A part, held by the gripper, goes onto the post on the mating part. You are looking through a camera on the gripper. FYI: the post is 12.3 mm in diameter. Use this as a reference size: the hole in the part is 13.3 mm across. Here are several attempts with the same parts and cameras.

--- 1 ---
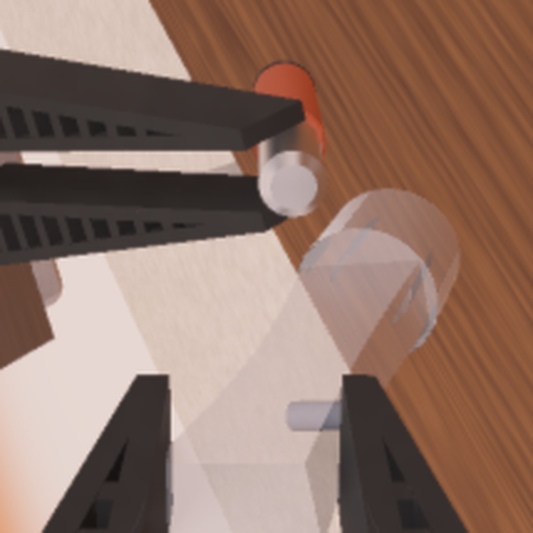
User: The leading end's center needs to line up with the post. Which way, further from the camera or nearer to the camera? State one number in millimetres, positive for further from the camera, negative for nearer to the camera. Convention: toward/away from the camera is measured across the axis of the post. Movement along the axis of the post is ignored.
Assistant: -11
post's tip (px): (293, 187)
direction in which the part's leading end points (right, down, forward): [0.32, -0.38, 0.87]

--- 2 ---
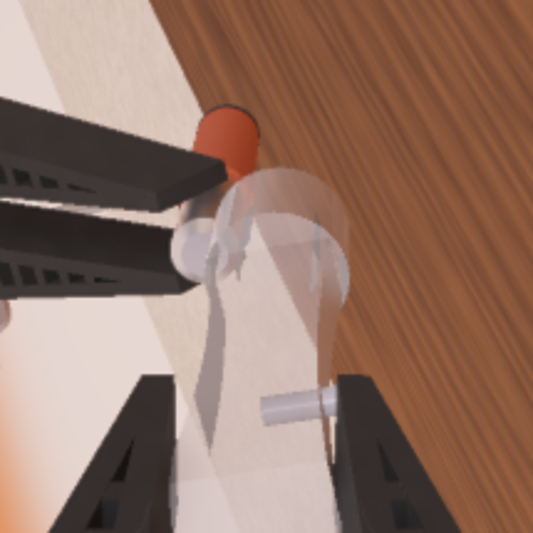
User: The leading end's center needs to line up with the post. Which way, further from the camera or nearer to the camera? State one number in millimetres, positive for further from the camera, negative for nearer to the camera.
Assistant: 7
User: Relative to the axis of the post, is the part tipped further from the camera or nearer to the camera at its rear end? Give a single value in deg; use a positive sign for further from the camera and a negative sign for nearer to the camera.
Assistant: 6
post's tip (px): (204, 255)
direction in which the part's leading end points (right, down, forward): [0.04, -0.44, 0.89]

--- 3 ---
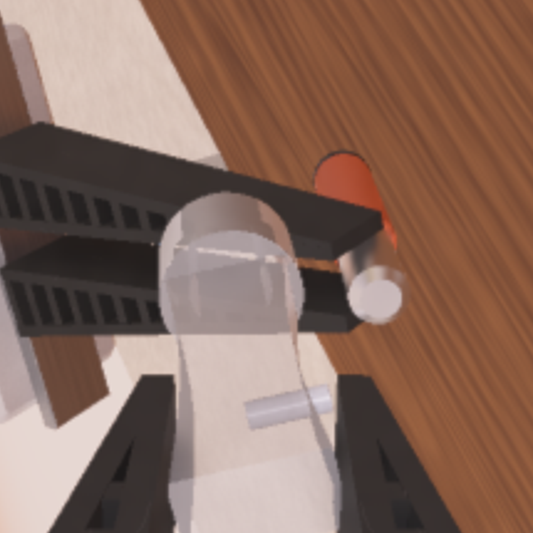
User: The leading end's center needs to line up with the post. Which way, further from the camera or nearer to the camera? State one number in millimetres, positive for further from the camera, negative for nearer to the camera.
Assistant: 22
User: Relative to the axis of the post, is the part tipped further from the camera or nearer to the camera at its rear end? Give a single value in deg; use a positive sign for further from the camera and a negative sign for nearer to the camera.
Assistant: 2
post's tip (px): (380, 299)
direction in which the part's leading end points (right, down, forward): [-0.09, -0.38, 0.92]

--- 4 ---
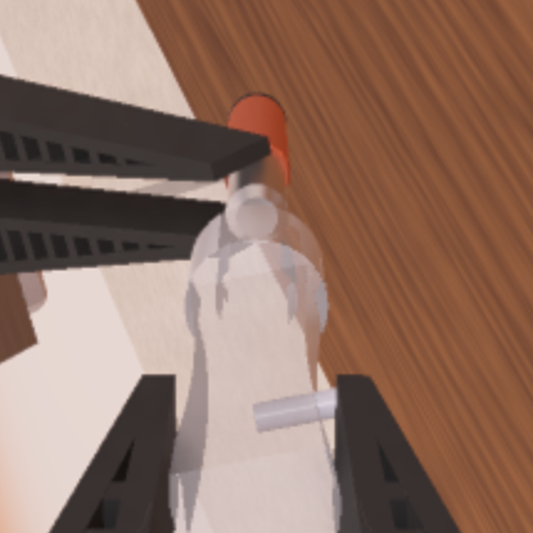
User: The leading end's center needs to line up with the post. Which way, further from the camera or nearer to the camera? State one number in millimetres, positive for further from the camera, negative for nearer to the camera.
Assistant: 0
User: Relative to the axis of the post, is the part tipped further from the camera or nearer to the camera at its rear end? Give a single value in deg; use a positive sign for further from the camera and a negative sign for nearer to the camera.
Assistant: 0
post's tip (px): (256, 217)
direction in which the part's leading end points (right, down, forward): [-0.02, -0.34, 0.94]

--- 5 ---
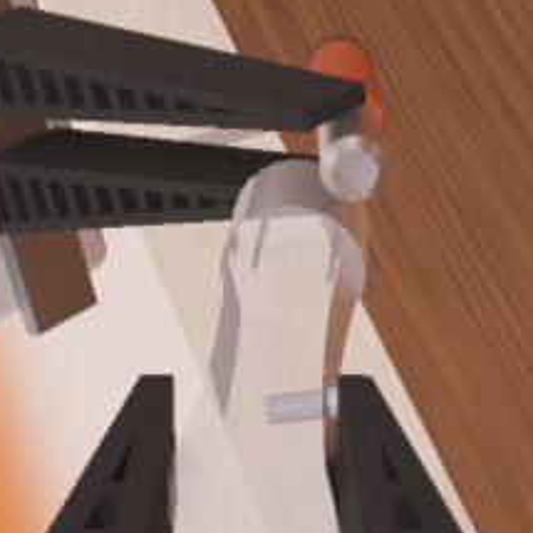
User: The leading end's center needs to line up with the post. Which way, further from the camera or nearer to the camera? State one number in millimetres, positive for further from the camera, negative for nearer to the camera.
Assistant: -5
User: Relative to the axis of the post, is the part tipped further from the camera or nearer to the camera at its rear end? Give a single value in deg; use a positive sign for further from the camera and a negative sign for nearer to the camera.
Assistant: 5
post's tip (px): (354, 172)
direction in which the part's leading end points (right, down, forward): [0.09, -0.47, 0.88]

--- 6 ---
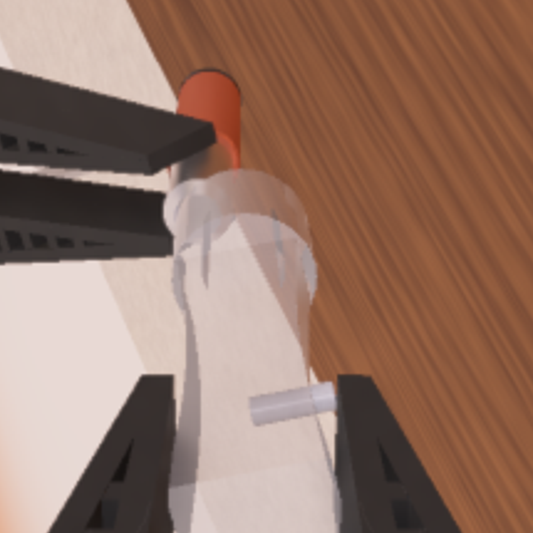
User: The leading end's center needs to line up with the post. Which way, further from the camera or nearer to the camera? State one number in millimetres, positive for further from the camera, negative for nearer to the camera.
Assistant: 0
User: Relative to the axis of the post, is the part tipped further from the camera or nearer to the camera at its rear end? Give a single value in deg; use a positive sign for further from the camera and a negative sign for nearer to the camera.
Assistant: 4
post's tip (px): (197, 216)
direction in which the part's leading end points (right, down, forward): [-0.05, -0.44, 0.90]
